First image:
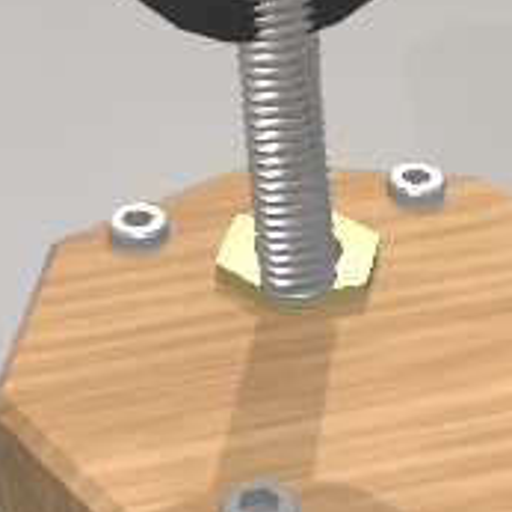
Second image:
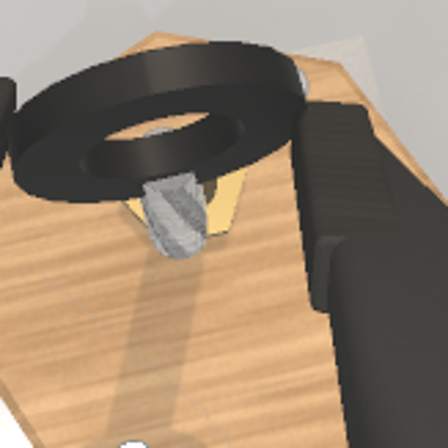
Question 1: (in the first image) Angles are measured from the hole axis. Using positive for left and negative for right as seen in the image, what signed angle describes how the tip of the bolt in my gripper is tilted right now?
-6°
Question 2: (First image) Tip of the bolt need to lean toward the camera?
No
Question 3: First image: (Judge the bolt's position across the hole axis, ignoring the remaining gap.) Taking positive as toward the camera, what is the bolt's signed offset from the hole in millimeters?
+6.8 mm
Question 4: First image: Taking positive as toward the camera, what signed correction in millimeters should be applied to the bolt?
-6.8 mm
